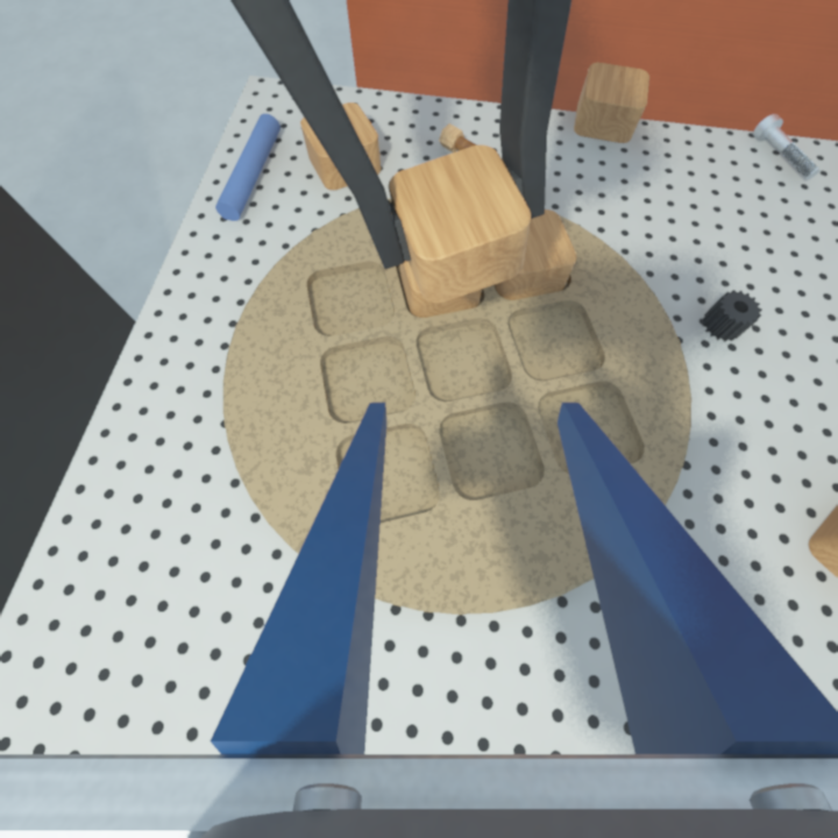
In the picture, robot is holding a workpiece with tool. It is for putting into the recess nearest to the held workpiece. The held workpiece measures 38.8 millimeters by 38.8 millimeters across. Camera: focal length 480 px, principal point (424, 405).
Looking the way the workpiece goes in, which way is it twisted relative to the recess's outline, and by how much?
Counterclockwise, 6°

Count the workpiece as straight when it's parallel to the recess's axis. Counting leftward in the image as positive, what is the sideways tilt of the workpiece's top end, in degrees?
5°

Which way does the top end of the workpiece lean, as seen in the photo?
Left

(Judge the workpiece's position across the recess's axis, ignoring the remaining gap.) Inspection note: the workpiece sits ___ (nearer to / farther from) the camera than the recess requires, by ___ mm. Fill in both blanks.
Farther from, 3.2 mm

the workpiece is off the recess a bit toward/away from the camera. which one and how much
away, 3.2 mm

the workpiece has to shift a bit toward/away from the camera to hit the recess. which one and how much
toward, 3.2 mm

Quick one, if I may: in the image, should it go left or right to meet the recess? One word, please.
right

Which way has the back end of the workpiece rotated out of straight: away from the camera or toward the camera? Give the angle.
Toward the camera, 4°

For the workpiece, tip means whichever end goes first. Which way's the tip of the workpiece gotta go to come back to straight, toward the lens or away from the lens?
Toward

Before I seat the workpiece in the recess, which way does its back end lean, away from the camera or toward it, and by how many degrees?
Toward the camera, by 4 degrees.
